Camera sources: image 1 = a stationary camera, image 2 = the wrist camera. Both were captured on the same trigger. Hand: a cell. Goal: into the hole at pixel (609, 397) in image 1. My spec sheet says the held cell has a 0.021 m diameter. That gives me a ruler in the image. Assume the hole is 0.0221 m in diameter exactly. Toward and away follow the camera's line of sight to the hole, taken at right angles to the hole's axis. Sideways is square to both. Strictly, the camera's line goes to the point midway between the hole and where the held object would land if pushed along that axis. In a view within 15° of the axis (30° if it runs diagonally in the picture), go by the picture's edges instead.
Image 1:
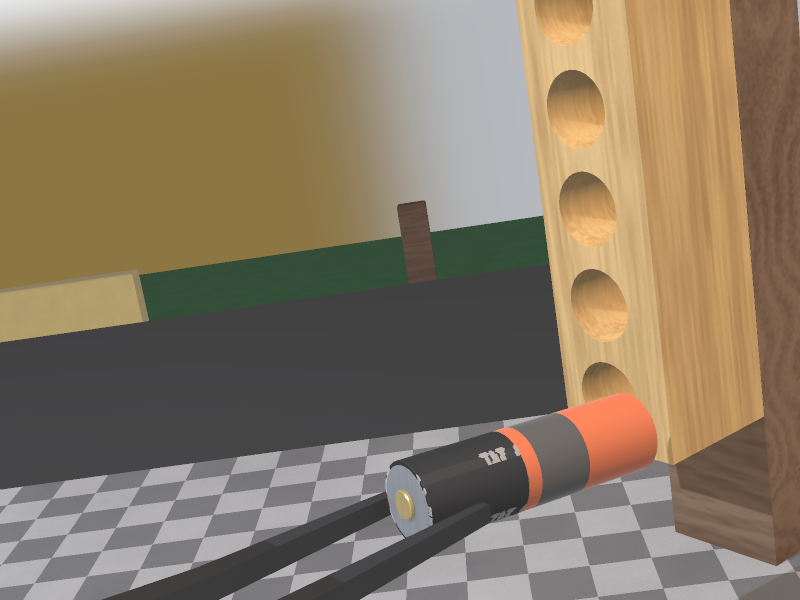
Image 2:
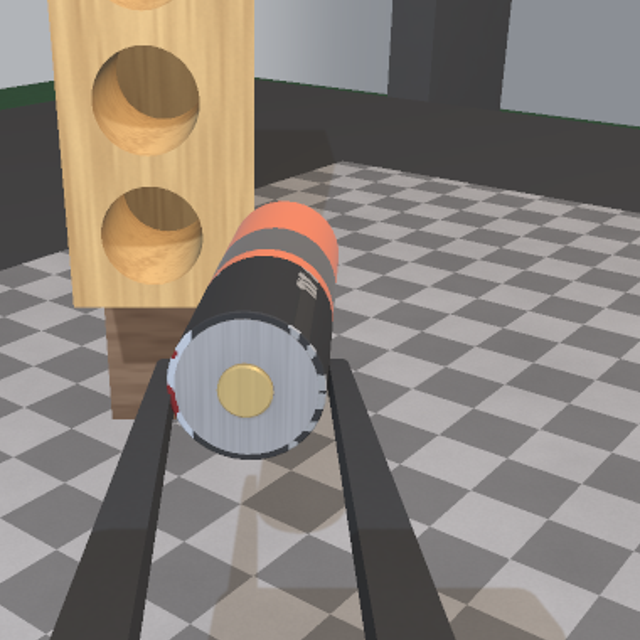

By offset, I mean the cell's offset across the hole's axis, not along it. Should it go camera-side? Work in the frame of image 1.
No.
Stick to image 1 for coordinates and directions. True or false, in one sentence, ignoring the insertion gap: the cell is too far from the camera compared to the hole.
False, it is not too far from the camera.
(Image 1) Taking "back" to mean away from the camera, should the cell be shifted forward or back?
back
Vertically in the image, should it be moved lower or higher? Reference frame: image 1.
Higher
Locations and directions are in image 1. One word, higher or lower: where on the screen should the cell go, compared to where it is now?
higher
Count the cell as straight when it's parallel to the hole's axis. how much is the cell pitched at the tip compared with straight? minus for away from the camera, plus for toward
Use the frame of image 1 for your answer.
+3°
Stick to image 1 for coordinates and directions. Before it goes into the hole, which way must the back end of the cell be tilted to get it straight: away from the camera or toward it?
The back end must be tilted 3° toward the camera.
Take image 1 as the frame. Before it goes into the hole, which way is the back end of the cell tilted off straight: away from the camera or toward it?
The back end is tilted 3° away from the camera.
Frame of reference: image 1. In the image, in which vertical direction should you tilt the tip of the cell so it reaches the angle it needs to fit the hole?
Up
